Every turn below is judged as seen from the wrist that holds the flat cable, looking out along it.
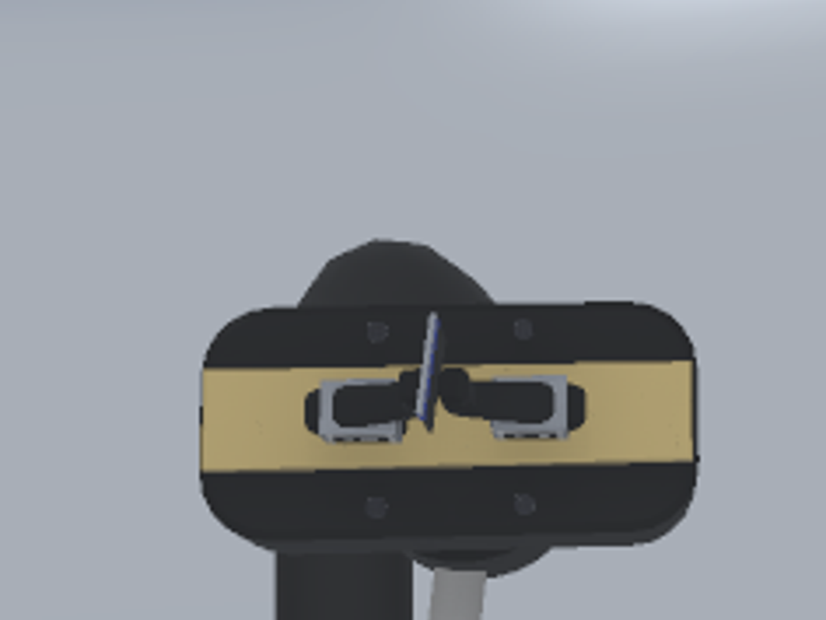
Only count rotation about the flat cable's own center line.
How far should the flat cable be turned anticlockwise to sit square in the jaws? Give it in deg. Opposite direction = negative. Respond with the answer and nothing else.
-8.1
